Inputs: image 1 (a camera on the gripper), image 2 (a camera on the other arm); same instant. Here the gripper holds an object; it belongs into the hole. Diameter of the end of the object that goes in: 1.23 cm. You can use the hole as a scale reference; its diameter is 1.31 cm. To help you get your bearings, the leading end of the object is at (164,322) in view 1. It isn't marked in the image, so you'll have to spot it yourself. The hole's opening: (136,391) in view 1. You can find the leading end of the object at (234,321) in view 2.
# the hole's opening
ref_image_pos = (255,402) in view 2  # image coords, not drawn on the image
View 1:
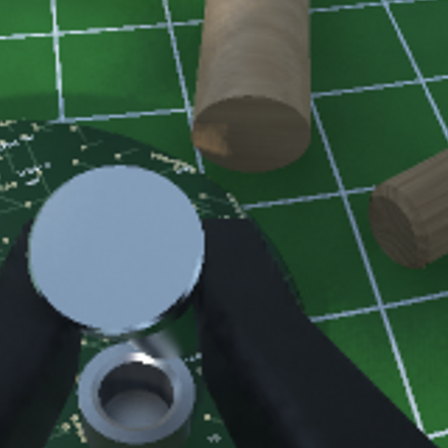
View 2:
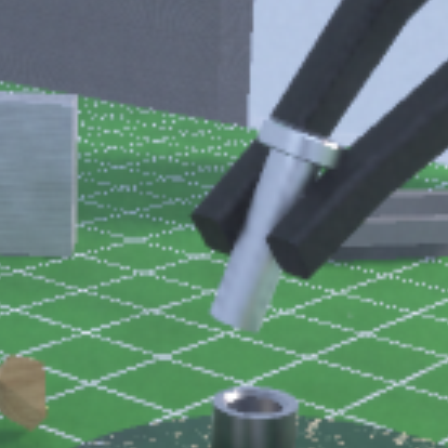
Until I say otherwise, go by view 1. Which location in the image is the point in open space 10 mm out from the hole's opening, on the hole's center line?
(136,368)
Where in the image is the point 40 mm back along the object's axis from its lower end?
(123,260)
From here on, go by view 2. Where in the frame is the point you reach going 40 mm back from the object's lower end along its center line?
(296,158)
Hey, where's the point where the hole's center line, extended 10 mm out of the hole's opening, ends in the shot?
(257,361)
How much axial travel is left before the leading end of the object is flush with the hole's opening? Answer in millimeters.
19 mm
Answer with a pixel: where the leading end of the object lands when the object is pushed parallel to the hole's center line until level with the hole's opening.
(230,400)
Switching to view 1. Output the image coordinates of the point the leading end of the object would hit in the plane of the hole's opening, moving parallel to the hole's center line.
(162,372)
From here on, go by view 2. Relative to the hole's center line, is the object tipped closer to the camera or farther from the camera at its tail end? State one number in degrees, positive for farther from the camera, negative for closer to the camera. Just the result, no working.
6
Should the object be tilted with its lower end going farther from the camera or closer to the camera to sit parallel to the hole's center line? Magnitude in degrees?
Farther, 6°
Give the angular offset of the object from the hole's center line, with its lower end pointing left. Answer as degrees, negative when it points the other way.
18
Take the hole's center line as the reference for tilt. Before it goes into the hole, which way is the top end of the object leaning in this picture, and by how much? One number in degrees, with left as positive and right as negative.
-18°
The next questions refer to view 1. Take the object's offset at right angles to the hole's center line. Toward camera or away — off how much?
4 mm away from the camera.
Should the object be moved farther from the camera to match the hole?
No
